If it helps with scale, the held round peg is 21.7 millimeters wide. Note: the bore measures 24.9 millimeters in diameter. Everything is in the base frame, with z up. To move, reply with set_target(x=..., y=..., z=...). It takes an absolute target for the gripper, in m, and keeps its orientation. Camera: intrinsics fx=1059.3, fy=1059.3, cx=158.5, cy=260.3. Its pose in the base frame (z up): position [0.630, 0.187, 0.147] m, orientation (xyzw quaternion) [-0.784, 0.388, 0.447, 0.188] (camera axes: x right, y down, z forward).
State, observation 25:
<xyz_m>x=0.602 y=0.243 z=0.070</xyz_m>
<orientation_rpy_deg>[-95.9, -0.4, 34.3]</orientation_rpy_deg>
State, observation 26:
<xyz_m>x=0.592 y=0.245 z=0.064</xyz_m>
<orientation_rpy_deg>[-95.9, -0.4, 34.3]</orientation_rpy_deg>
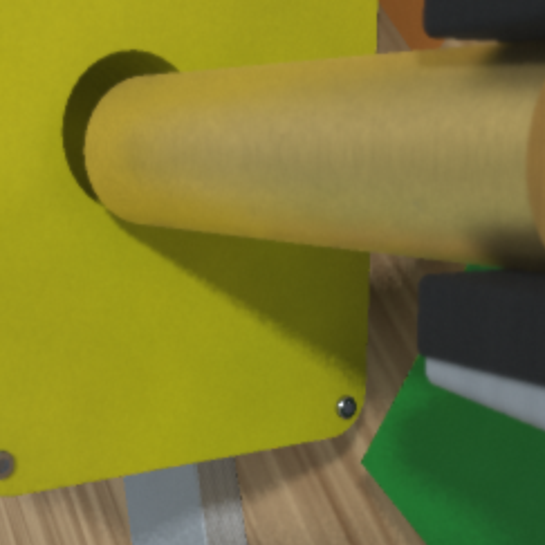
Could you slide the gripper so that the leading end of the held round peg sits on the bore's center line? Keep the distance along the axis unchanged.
set_target(x=0.594, y=0.246, z=0.063)
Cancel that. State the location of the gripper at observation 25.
x=0.602 y=0.243 z=0.070
